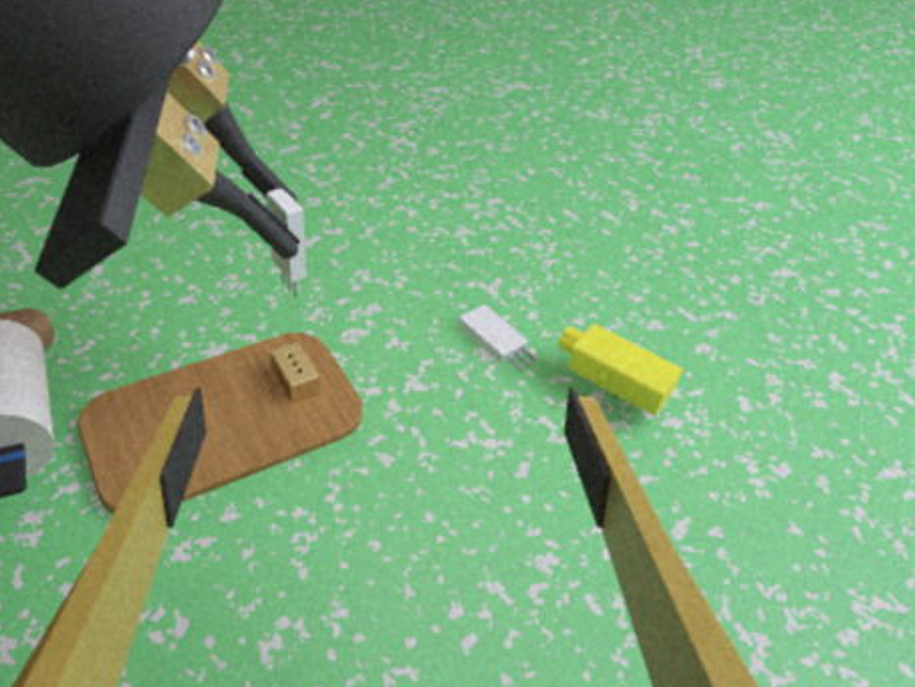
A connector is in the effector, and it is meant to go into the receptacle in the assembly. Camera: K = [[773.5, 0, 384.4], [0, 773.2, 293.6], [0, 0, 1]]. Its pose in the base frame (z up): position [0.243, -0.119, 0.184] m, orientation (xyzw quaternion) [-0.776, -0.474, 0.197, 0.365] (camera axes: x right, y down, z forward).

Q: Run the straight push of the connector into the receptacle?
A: Not yet. Turn the connector 5° clockwise, as seen from its upper end. Then slide it straight in.
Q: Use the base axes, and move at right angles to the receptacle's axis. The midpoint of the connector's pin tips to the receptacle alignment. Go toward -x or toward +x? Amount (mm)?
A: 0 mm
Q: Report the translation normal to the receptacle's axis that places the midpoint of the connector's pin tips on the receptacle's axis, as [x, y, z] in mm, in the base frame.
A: [0.0, 0.1, 0.0]
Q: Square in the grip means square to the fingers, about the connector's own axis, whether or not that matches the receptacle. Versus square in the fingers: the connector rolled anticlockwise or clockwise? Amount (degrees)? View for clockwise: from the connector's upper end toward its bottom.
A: 29° anticlockwise
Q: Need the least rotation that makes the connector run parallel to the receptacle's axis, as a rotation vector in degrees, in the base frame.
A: [0, 2, 0]
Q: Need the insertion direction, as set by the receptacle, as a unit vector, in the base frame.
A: [0.00, 0.00, -1.00]
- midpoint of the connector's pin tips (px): x=290, y=289
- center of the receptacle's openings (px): x=294, y=363
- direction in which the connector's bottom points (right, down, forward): [-0.02, 0.78, 0.63]
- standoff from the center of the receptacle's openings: 30 mm
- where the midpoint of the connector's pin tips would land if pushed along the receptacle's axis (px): x=294, y=363
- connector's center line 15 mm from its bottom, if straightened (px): x=288, y=247
